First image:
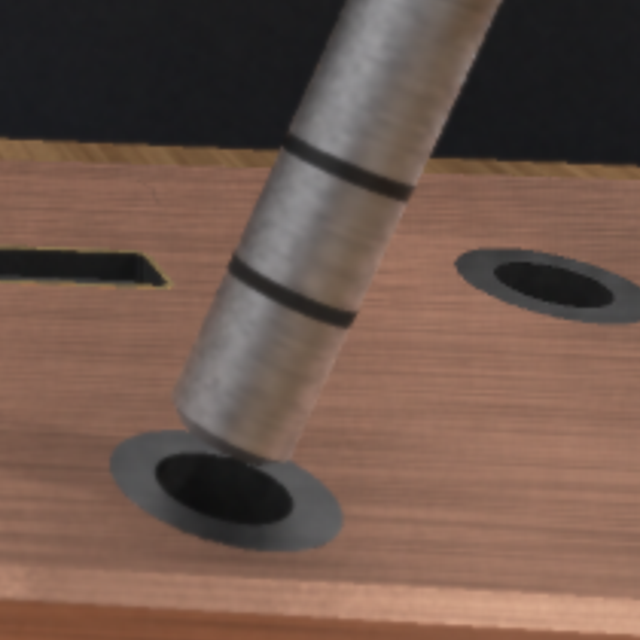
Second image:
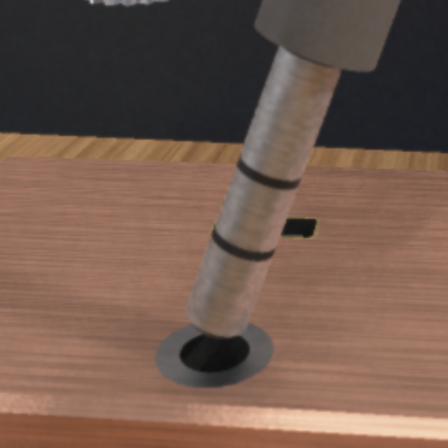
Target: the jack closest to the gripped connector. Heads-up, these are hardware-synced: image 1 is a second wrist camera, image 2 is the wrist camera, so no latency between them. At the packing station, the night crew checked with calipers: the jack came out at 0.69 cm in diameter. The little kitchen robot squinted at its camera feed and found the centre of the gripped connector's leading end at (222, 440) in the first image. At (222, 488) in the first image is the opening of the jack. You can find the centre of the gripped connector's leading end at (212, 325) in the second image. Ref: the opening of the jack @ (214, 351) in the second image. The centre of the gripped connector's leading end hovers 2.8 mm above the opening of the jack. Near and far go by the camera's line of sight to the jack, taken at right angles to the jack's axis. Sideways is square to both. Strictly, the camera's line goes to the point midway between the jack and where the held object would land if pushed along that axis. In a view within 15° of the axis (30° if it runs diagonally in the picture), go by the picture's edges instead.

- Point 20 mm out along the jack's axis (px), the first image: (252, 148)
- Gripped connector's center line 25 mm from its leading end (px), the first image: (408, 30)
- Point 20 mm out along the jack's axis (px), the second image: (209, 159)
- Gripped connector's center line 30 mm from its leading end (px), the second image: (315, 44)
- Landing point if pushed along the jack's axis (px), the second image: (213, 350)
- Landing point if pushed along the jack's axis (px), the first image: (218, 486)

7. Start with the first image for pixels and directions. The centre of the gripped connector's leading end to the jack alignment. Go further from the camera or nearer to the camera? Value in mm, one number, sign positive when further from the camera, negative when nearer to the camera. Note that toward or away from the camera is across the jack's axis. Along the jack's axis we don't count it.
-0.1

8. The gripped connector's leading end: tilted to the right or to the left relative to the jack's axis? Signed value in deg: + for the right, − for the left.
-16.4

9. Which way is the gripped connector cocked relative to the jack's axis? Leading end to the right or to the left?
Left

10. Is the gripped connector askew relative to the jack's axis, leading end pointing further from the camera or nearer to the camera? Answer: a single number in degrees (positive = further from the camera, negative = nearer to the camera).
-12.0

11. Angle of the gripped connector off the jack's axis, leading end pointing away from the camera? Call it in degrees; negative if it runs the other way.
-12.0
